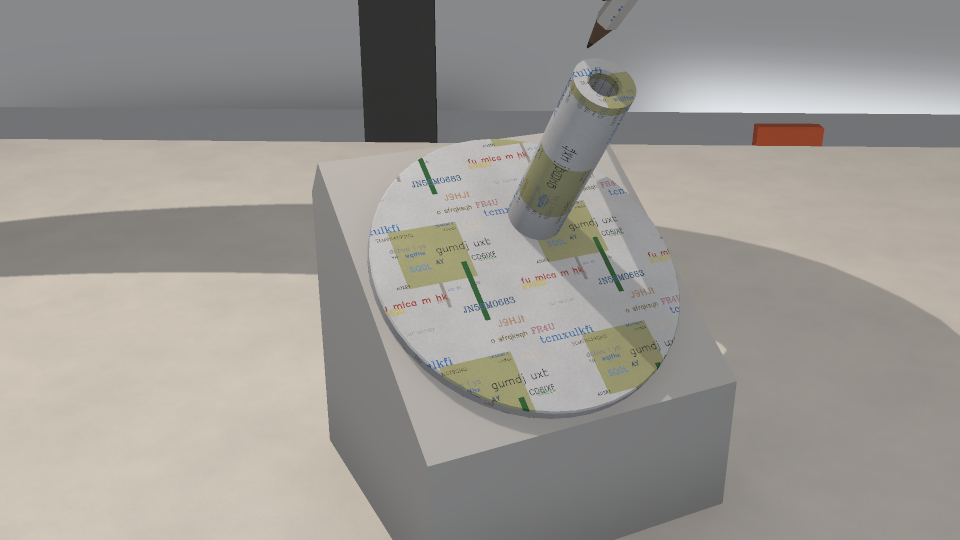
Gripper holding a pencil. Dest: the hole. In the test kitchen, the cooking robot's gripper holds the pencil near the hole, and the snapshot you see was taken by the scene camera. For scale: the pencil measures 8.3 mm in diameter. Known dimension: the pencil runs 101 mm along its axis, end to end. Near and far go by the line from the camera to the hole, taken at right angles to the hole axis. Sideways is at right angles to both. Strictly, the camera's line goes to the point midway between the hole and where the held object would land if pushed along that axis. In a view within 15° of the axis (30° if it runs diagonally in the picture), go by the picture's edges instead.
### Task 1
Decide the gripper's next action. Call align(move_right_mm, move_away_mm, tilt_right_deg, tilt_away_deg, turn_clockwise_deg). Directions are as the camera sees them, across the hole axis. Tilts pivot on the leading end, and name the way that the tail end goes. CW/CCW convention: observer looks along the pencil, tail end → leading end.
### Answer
align(10.7, -9.8, -8, 3, 0)

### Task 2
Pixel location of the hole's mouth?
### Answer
(604, 82)

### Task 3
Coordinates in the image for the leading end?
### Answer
(587, 47)

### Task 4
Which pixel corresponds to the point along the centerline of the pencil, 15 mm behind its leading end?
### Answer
(608, 19)

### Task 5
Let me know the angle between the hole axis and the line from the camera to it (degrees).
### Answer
49.4 deg

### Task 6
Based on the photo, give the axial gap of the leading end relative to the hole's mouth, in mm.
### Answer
2.3 mm

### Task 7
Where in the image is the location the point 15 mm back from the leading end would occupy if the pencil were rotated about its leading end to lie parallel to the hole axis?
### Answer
(603, 14)

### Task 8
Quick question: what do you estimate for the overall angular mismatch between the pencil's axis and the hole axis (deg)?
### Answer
8.8 deg
